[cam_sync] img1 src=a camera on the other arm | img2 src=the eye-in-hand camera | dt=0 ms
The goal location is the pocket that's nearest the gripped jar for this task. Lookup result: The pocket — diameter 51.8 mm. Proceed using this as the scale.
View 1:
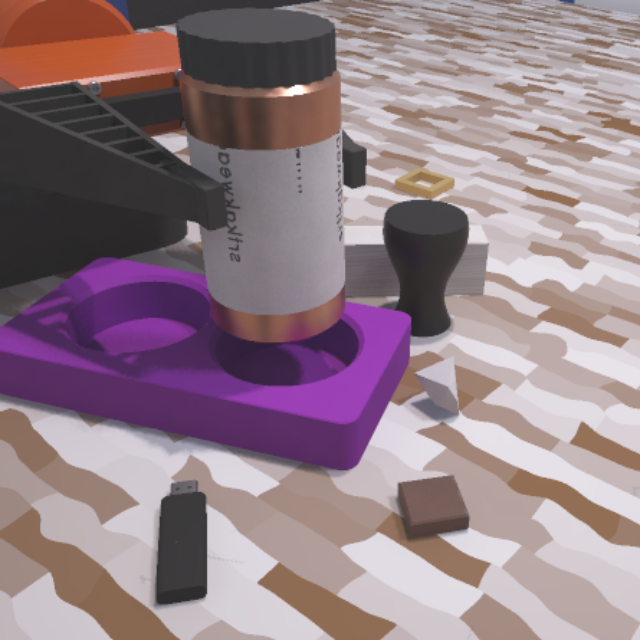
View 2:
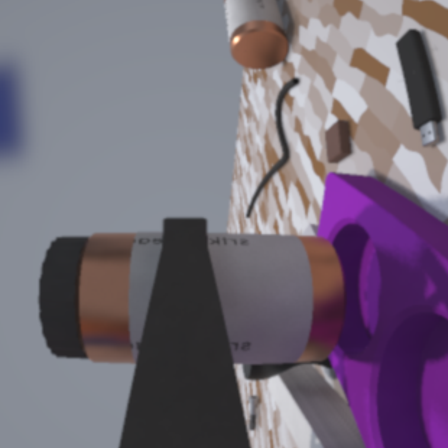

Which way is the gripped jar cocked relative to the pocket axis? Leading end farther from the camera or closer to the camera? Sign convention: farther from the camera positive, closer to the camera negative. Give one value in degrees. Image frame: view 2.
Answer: 1
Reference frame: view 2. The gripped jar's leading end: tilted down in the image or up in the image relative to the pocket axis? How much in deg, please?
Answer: 0°
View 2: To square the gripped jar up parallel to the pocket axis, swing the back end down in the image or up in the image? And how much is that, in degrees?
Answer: 0°
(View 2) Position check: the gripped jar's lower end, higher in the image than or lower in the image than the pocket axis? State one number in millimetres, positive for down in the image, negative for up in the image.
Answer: 3.6
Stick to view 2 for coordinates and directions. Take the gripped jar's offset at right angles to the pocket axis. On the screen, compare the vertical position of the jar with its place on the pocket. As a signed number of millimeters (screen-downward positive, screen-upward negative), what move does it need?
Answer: -3.6 mm
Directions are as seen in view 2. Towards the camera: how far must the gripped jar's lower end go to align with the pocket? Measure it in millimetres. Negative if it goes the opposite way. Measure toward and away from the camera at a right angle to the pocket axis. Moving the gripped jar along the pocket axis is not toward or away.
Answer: -1.8
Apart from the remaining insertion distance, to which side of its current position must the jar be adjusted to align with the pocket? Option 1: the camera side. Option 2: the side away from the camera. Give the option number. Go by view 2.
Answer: 2
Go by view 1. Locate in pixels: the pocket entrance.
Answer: (287, 340)
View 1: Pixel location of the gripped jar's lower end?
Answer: (279, 309)
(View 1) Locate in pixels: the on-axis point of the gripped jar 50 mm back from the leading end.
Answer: (269, 179)
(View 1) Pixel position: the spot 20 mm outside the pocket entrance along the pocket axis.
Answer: (285, 292)
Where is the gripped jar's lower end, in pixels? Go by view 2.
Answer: (321, 298)
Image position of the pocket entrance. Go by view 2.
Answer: (344, 289)
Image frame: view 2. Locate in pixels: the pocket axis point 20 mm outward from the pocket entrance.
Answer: (297, 289)
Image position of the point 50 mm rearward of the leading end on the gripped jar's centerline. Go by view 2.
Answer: (189, 298)
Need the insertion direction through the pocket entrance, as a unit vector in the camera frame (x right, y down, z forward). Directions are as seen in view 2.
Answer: [1.00, 0.00, 0.00]
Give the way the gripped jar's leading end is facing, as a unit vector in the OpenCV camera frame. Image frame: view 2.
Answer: [1.00, 0.01, 0.01]
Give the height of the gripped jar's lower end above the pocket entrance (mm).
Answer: 11.0 mm
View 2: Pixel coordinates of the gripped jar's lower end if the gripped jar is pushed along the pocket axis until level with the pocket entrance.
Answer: (346, 298)
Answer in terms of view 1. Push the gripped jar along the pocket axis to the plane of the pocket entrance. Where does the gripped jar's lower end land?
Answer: (281, 335)
